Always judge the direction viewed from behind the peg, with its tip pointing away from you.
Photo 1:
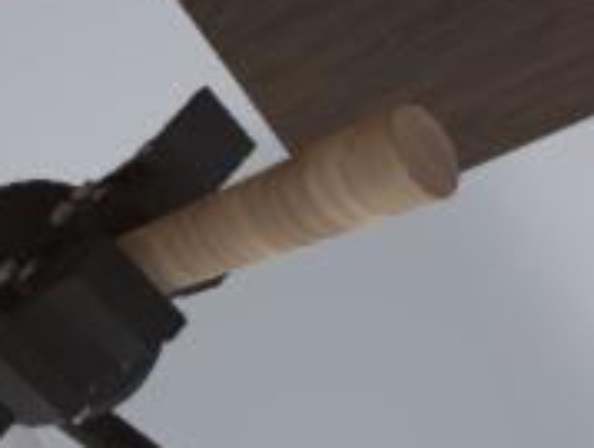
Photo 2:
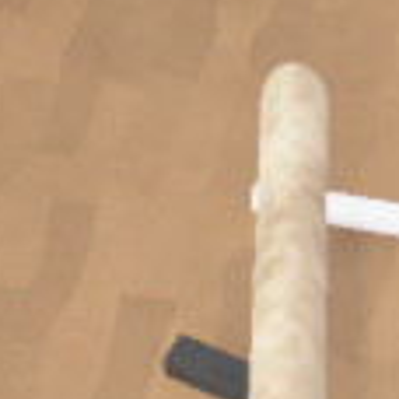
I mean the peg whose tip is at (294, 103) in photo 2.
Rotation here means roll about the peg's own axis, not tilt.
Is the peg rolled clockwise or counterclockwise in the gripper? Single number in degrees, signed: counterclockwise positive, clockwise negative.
4
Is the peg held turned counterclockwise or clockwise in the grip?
counterclockwise
